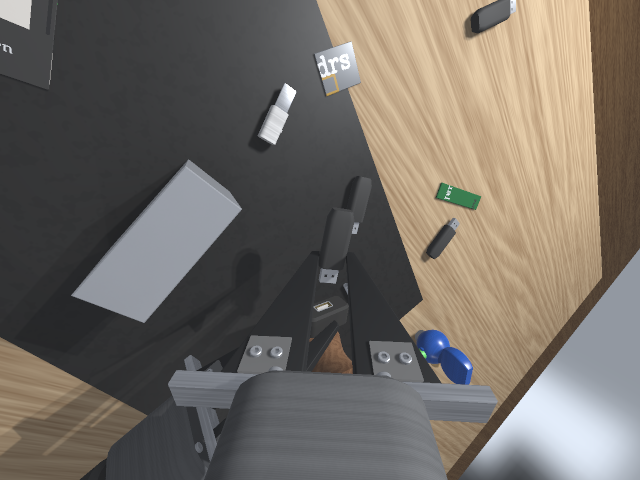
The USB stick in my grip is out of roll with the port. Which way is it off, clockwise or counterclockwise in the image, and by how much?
Clockwise, by 25.8°.

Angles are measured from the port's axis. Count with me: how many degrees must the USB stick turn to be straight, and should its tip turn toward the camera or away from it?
4.3 degrees, away from the camera.

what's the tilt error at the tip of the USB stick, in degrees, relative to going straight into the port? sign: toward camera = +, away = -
+4.3°

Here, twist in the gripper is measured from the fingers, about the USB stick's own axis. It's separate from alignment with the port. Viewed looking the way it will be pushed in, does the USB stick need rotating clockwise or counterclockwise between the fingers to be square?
clockwise

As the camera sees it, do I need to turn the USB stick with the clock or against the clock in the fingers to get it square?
with

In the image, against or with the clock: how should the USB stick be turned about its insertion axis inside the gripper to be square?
with the clock

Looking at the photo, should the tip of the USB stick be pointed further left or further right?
It should be pointed further right.

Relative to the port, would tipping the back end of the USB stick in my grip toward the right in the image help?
No

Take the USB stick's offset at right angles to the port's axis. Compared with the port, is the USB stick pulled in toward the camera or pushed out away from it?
Pushed out

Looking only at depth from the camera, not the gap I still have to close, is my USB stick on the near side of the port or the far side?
It's on the far side.
